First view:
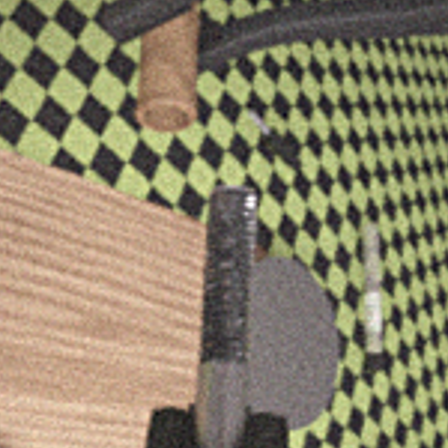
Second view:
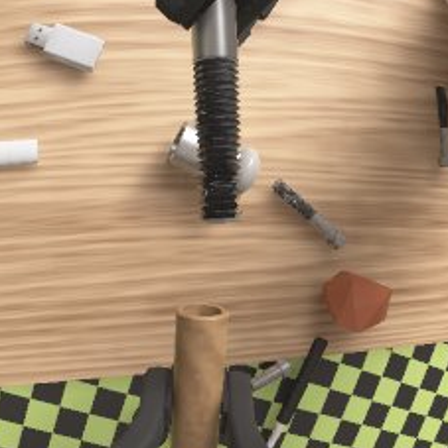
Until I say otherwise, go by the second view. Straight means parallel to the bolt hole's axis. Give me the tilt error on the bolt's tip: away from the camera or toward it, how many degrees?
Toward the camera, 6°
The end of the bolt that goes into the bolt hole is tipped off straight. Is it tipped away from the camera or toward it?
toward
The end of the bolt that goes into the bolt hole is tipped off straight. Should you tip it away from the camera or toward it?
away
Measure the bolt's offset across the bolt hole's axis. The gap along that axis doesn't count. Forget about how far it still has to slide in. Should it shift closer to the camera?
No
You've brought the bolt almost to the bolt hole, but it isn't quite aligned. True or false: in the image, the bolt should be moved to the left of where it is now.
True
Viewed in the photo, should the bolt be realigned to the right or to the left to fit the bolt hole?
Left
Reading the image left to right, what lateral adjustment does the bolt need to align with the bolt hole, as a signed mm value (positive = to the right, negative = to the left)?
-2.4 mm
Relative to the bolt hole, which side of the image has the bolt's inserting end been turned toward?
Right
